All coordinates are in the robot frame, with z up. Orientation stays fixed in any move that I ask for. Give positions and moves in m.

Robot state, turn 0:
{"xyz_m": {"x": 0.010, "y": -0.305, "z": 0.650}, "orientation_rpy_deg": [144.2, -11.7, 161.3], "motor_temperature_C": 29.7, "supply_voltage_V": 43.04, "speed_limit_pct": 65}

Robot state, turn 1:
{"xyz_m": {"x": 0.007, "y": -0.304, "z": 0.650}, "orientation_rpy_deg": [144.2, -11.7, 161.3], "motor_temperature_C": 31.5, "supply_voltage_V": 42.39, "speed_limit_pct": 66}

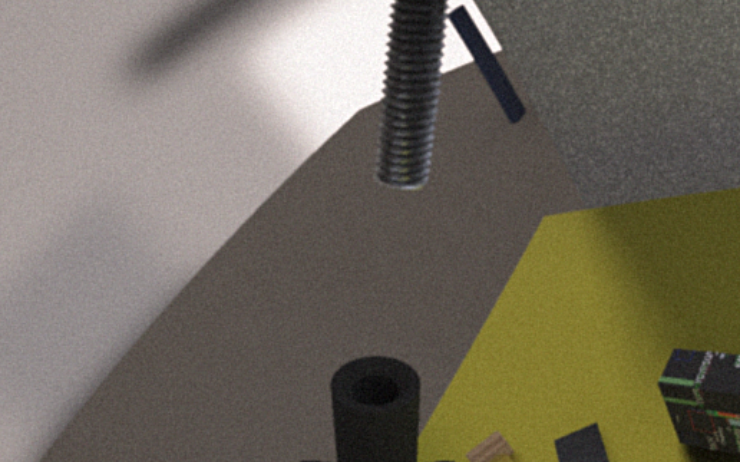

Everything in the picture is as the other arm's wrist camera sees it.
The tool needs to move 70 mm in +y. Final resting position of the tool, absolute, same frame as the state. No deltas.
{"x": 0.007, "y": -0.234, "z": 0.650}
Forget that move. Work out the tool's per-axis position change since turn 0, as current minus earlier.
{"x": -0.003, "y": 0.001, "z": 0.000}
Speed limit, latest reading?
66%
